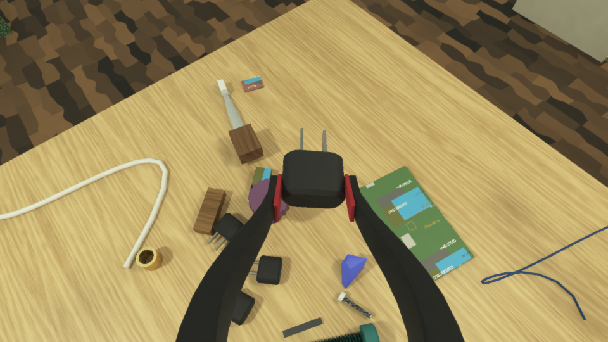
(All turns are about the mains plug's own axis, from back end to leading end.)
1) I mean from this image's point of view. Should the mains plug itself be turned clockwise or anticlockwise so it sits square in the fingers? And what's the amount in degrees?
Anticlockwise, 6.9°
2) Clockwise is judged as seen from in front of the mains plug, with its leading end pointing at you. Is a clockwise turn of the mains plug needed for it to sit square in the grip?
Yes
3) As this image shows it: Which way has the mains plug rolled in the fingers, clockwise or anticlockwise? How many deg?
Clockwise, 6.9°
